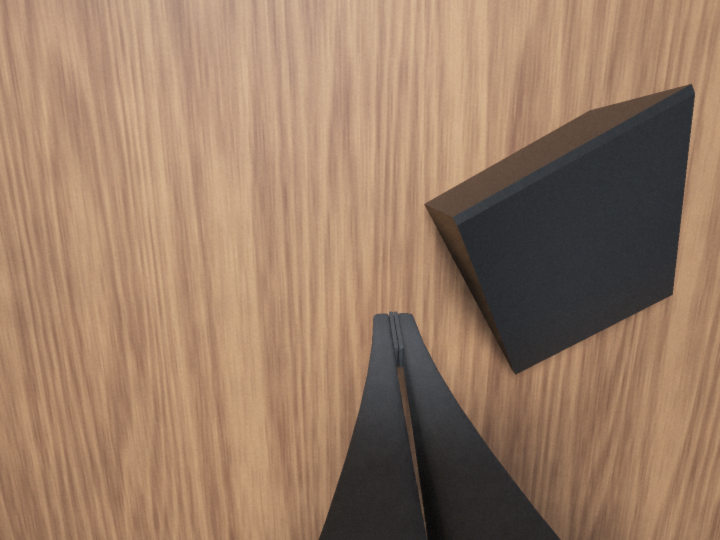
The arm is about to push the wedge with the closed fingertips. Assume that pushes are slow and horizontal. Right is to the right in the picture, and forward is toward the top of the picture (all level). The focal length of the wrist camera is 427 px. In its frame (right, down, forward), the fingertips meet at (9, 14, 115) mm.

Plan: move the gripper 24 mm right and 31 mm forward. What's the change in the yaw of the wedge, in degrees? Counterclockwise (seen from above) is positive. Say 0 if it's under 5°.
-20
